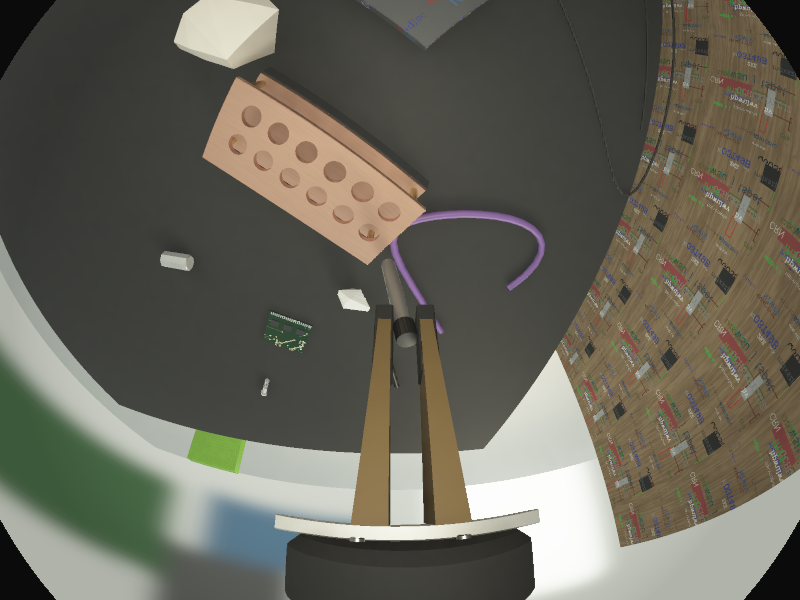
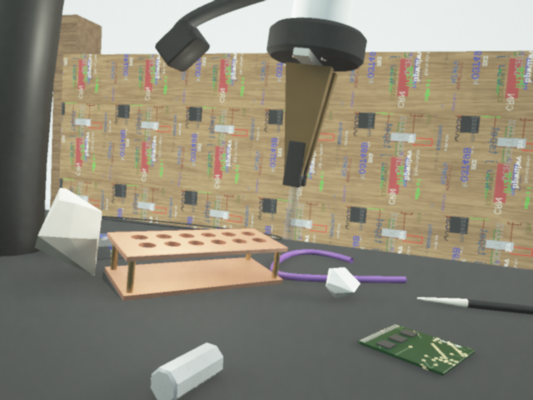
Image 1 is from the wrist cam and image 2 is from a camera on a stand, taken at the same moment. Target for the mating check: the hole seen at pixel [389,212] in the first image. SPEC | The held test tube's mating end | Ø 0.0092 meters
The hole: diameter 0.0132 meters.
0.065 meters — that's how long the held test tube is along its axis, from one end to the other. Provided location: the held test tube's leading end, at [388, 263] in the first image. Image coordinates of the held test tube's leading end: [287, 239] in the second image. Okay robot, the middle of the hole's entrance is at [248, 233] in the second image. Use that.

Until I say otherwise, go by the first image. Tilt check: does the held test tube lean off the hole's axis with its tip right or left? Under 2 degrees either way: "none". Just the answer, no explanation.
left
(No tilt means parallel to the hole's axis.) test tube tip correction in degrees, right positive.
13.0
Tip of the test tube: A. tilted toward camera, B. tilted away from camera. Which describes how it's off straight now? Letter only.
B
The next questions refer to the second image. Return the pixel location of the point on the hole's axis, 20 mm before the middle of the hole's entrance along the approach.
[251, 212]
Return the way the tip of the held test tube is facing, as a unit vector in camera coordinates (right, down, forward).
[-0.14, 0.99, -0.06]
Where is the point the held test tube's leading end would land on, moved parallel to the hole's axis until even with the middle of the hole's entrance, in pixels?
[287, 242]
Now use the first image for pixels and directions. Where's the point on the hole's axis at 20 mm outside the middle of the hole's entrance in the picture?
[385, 229]
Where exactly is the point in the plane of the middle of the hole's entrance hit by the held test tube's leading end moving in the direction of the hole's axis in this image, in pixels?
[388, 261]
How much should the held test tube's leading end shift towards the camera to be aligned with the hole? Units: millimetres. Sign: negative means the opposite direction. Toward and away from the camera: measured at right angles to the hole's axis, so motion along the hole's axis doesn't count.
37.1
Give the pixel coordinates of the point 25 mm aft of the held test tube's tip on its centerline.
[394, 288]
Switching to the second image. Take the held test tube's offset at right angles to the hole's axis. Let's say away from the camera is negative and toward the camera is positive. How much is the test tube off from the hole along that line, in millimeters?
+10.8 mm
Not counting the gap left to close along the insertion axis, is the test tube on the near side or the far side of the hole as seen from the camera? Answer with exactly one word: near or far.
near
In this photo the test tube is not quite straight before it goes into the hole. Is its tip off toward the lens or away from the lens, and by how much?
Toward the lens, 14.2°
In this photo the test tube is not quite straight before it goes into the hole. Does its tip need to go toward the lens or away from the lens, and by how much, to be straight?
Away from the lens, 14.2°
